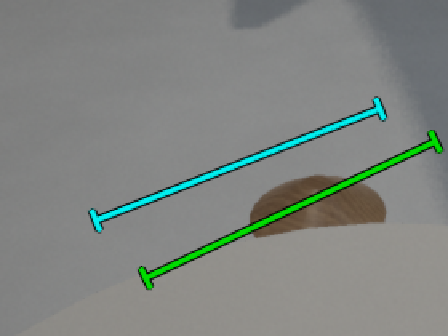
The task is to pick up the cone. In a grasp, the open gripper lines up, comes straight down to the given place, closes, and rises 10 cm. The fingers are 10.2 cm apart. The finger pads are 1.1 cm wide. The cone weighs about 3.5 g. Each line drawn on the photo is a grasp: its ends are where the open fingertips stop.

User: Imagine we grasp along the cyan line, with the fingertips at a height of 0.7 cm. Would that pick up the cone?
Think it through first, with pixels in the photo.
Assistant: Open fingertips: [95, 220] and [379, 108]
Way in: clear.
Between the pads: nothing. They close 1.4 cm to the side of it.
Answer: No.
